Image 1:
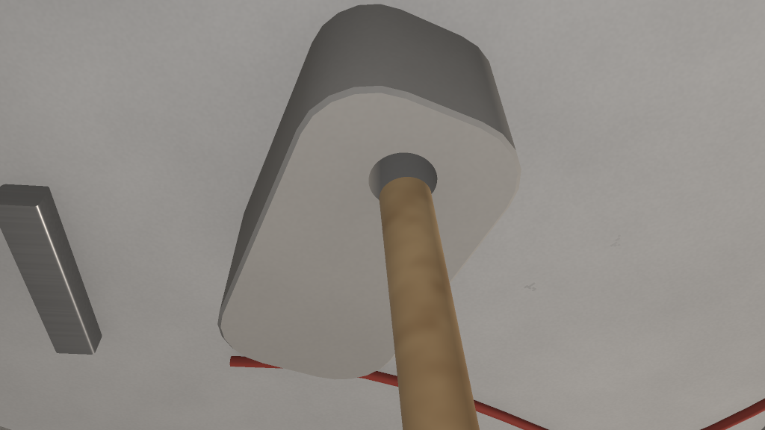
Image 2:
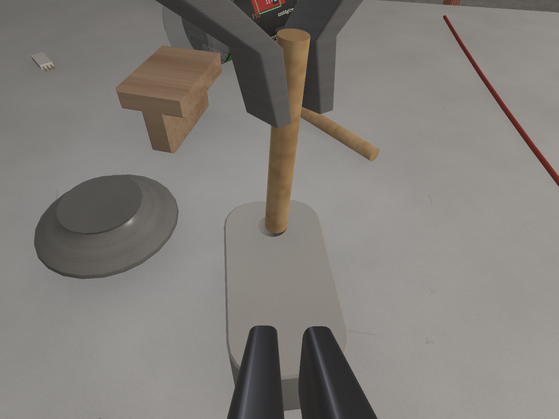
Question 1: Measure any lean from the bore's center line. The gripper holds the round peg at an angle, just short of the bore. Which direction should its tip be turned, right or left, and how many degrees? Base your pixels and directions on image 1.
Right, 3 degrees
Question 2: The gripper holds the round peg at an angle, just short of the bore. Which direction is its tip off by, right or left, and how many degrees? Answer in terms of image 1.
Left, 3 degrees
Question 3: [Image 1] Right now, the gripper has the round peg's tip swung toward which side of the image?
Left
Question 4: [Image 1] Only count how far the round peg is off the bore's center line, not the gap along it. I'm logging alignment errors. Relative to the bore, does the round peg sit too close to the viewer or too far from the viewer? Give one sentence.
It sits too far from the viewer.
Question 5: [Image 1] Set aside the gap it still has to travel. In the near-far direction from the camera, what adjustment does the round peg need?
Move it nearer the camera.
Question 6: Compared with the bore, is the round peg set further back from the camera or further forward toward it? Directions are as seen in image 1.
Further back
